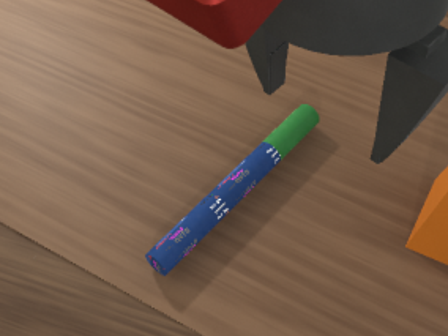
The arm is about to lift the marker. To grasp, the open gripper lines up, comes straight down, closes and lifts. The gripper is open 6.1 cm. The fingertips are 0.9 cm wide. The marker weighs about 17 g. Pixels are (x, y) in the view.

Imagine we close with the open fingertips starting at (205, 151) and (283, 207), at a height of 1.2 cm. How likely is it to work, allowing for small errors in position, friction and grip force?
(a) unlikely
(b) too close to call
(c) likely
b
